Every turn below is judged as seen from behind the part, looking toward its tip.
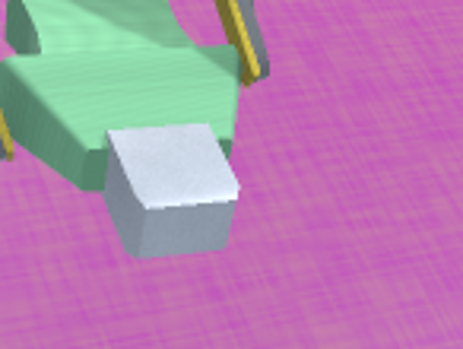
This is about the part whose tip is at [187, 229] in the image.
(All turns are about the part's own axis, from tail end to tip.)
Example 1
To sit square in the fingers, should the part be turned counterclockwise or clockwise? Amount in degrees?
16 degrees clockwise
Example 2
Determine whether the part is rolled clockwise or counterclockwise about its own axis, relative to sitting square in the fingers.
Counterclockwise
